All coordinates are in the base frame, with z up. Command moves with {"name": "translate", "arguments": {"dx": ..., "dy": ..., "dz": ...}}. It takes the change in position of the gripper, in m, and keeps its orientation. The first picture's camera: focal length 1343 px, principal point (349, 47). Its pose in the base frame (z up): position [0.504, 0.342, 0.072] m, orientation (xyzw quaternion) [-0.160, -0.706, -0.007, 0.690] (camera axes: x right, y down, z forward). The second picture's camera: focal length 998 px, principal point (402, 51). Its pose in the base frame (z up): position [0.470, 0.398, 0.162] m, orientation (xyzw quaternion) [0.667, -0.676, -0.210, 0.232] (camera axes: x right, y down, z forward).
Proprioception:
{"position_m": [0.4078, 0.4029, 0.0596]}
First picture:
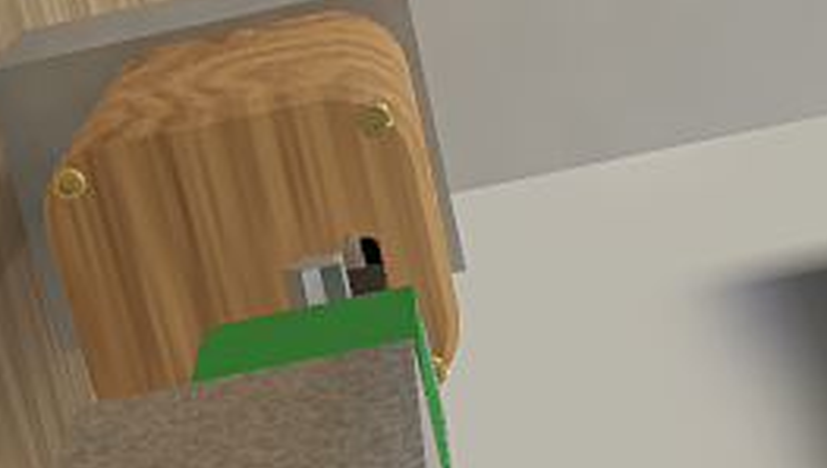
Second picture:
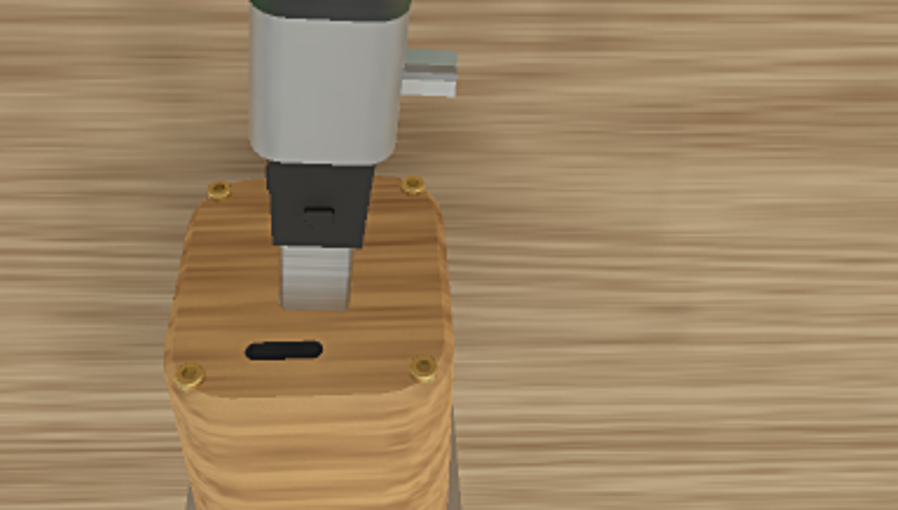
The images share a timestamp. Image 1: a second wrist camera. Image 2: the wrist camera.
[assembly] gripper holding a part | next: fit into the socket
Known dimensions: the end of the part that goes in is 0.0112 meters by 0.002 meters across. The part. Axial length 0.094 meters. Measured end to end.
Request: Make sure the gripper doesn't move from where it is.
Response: {"name": "translate", "arguments": {"dx": 0.0000, "dy": 0.0000, "dz": 0.0000}}
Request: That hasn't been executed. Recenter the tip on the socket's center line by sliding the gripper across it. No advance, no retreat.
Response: {"name": "translate", "arguments": {"dx": 0.0000, "dy": 0.0054, "dz": 0.0009}}
